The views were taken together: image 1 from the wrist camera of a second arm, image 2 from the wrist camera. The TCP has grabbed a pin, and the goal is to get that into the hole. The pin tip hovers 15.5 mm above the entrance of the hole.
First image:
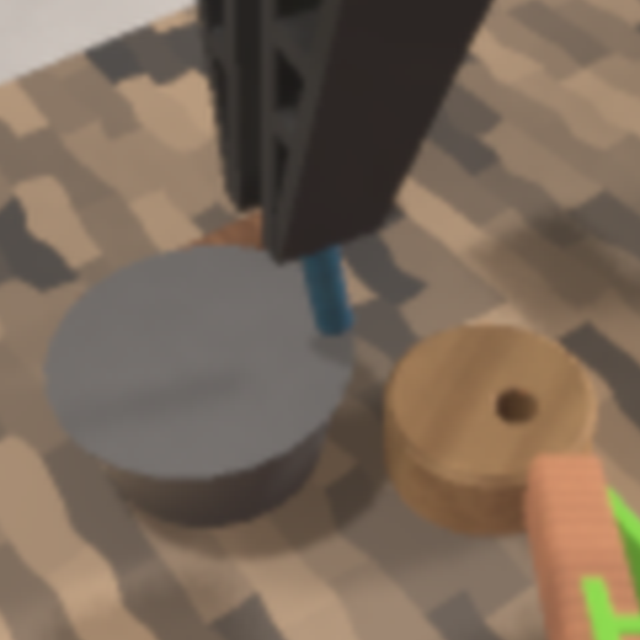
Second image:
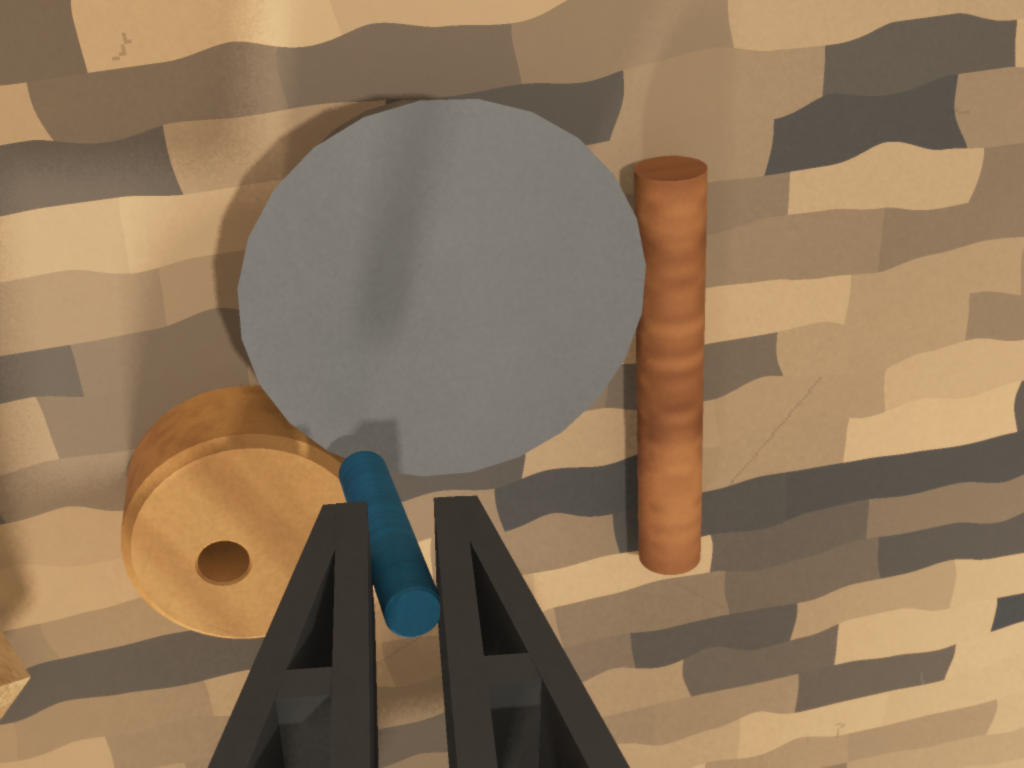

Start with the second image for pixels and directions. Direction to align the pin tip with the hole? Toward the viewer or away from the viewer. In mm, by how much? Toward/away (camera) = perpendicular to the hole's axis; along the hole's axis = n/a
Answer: 23.5 mm away
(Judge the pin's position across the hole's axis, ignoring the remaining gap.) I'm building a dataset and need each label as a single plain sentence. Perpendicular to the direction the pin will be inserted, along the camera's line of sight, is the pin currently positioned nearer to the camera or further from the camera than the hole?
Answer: It is positioned nearer to the camera.
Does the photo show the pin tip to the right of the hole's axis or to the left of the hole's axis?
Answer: right
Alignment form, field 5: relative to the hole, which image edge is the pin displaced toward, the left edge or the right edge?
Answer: Right edge
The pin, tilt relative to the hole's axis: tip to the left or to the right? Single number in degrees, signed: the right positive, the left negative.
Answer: -4
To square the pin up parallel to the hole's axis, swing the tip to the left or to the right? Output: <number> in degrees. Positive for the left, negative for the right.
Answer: -4
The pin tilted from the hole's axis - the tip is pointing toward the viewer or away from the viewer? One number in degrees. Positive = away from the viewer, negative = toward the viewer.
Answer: 5
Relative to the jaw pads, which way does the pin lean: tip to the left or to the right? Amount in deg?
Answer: 10 deg left
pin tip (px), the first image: (334, 323)
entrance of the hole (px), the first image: (514, 405)
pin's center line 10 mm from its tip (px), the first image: (325, 280)
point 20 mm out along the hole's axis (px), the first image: (522, 325)
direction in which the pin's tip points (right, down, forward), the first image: [0.16, 0.66, 0.73]
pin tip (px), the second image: (362, 471)
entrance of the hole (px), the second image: (223, 563)
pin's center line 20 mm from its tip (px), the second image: (390, 547)
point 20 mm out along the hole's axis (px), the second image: (224, 651)
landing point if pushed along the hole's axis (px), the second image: (351, 413)
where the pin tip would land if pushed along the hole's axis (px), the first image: (338, 383)
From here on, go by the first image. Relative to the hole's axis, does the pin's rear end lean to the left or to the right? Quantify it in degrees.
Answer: 6 deg left
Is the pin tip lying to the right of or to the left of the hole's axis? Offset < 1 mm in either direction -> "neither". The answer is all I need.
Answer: left
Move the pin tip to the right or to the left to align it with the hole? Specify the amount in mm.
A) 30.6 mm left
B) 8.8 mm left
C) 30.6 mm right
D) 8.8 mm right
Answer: C
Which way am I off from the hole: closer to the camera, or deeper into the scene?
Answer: Deeper into the scene.
